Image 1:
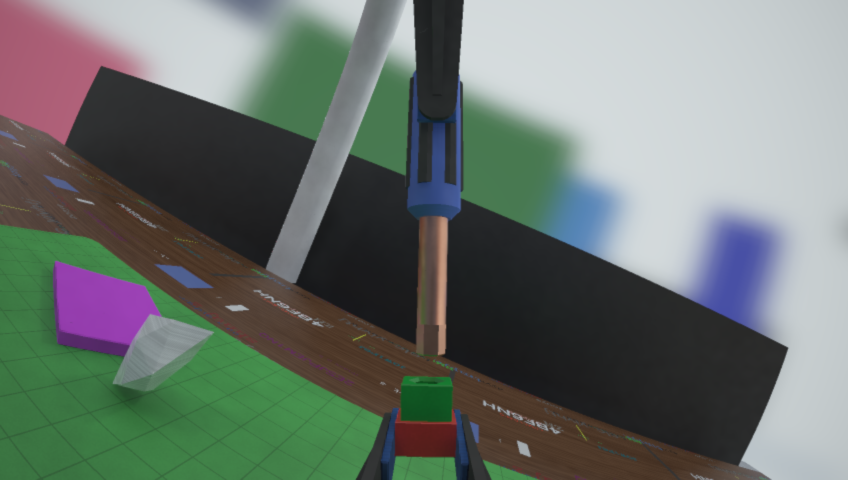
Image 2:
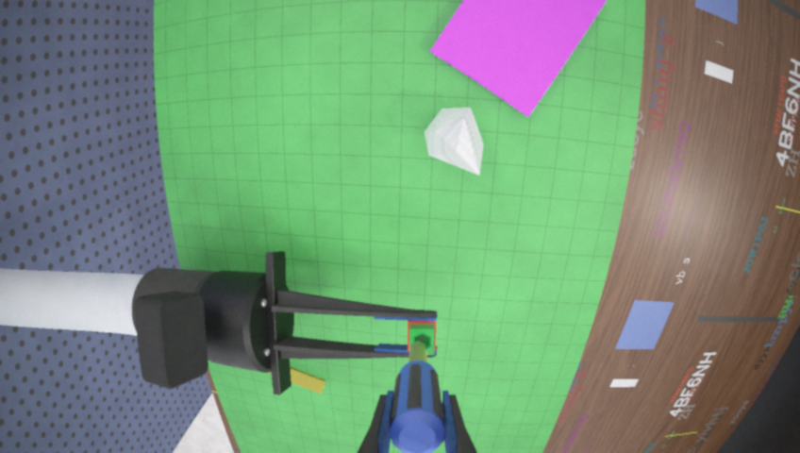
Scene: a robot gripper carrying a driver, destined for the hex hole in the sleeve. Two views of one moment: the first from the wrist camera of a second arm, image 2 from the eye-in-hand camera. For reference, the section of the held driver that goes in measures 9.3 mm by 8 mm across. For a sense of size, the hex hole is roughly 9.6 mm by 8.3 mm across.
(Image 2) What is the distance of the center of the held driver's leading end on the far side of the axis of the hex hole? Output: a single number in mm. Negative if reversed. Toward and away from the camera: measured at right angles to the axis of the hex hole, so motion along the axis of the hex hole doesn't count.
0.9

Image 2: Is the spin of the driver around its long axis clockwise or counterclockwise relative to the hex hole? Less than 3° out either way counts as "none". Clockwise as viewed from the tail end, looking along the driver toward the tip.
none

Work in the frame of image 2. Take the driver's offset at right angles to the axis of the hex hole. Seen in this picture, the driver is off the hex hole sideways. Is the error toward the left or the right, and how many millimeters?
Toward the left, 2.2 mm

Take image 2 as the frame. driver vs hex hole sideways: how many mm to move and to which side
2.2 mm, right
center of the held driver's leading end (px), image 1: (430, 354)
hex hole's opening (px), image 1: (427, 380)
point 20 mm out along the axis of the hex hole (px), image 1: (428, 320)
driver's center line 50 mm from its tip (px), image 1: (434, 201)
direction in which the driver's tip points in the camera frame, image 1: [-0.02, 0.99, -0.15]
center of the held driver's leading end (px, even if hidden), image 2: (418, 348)
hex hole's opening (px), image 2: (421, 342)
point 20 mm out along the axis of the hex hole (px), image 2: (422, 352)
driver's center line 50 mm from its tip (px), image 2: (417, 381)
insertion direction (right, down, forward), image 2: [0.04, 0.02, 1.00]
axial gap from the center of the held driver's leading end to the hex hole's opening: 8.9 mm
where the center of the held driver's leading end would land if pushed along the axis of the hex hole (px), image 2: (418, 343)
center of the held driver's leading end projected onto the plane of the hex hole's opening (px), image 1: (429, 381)

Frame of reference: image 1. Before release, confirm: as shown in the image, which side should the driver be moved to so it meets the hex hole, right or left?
Left
